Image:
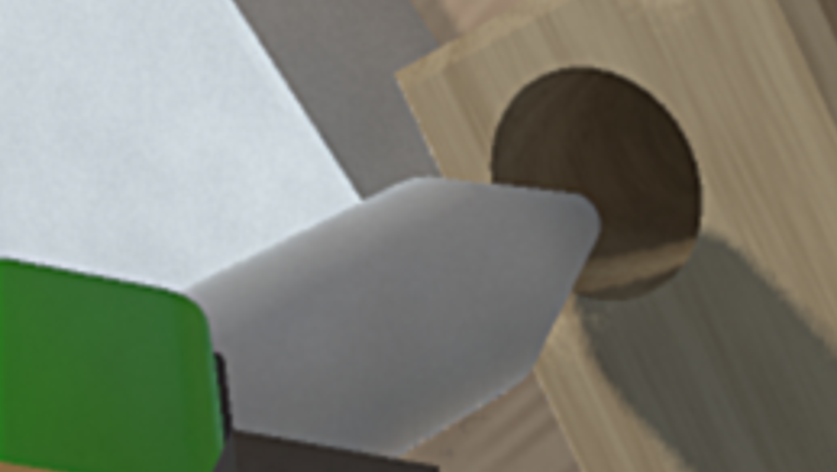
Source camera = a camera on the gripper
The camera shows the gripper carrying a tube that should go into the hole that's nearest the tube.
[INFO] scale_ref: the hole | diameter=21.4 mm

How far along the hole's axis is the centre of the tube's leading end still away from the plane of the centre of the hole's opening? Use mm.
0 mm
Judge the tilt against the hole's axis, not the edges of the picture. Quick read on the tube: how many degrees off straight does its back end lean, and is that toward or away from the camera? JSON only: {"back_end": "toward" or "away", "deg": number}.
{"back_end": "away", "deg": 3}
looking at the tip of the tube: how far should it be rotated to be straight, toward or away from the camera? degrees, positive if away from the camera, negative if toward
+3°
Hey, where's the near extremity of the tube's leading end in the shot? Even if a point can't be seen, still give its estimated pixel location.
(595, 210)
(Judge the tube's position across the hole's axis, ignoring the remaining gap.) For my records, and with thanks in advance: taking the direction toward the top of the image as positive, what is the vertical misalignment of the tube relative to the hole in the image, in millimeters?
-2 mm
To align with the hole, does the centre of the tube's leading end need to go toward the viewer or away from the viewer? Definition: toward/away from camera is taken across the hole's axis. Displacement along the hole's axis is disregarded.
Toward
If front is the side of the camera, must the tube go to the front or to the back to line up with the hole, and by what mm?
To the front, 3 mm.
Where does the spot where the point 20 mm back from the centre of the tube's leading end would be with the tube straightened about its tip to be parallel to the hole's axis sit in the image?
(440, 293)
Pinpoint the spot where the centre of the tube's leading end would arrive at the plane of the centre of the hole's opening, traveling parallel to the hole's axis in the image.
(578, 219)
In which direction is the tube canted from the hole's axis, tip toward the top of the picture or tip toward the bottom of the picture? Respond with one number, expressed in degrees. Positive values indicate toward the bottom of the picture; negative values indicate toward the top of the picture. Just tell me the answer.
0
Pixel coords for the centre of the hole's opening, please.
(592, 185)
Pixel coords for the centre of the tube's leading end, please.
(576, 220)
